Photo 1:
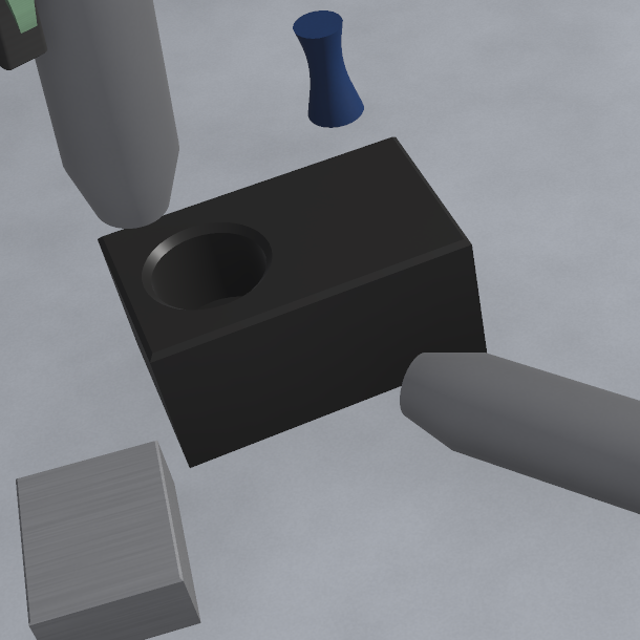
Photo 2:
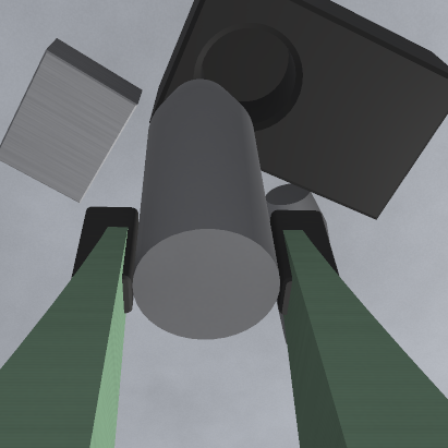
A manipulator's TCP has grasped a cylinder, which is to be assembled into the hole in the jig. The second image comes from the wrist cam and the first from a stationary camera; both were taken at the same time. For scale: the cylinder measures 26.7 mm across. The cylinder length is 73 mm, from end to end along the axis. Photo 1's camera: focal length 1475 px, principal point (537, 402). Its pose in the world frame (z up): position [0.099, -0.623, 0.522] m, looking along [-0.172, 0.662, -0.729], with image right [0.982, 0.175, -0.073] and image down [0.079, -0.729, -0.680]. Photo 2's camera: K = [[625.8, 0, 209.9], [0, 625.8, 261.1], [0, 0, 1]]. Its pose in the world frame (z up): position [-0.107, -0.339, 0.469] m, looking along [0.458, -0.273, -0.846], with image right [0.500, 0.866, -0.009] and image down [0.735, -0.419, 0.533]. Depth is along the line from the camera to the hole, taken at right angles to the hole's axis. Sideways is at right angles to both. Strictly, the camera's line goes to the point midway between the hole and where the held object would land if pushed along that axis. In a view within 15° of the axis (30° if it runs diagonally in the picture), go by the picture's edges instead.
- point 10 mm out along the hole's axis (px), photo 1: (197, 235)
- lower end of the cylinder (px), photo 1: (132, 203)
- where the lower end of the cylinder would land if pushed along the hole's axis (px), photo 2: (202, 78)
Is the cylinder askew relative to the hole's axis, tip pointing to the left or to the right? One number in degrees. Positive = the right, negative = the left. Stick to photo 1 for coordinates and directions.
-5
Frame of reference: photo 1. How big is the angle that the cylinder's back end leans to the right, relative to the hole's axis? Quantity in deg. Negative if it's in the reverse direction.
5
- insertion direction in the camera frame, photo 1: [0.07, 0.68, 0.73]
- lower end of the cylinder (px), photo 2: (200, 110)
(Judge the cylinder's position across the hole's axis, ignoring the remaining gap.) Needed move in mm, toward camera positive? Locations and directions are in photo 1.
-6.6 mm
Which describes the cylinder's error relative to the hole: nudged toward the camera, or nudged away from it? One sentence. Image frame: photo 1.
It's nudged toward the camera.
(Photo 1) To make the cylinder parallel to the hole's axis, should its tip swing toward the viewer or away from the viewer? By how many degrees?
toward, 5°
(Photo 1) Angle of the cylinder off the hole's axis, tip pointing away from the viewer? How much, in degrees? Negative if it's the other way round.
5
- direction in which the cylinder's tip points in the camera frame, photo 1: [-0.04, 0.64, 0.76]
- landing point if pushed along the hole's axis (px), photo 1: (164, 294)
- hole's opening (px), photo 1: (207, 264)
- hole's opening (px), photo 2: (248, 79)
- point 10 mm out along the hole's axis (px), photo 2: (249, 89)
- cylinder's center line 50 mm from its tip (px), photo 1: (93, 28)
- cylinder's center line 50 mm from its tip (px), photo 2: (203, 216)
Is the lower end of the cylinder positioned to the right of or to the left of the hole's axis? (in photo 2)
left
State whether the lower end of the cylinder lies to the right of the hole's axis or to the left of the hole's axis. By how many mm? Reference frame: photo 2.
left, 14.2 mm
